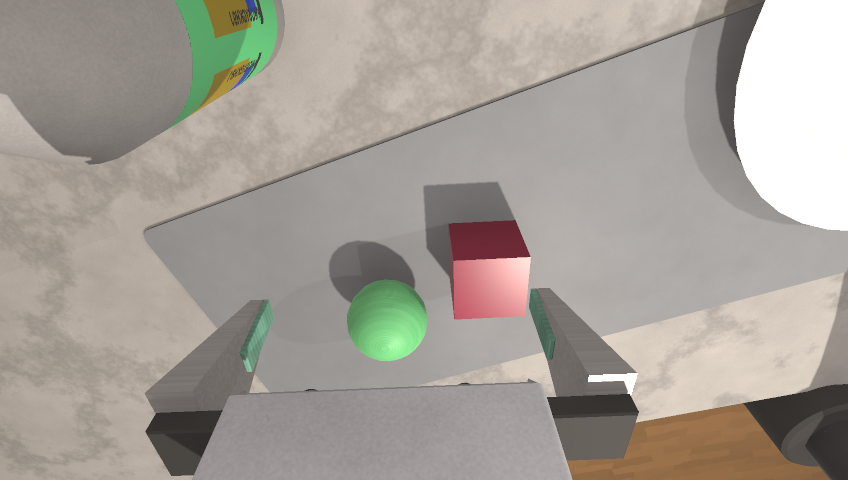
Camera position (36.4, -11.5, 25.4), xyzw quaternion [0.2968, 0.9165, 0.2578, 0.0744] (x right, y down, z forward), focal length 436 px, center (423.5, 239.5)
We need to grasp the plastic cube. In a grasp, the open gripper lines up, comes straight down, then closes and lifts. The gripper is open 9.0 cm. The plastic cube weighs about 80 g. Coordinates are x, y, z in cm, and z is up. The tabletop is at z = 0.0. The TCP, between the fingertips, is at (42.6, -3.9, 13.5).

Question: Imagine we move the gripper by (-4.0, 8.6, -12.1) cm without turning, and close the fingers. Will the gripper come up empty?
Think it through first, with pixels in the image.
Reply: Open fingertips: (467, 240) and (606, 234)
Their height above the table: 1.3 cm
Way in: a finger hits the plastic cube at (470, 273).
Answer: Yes
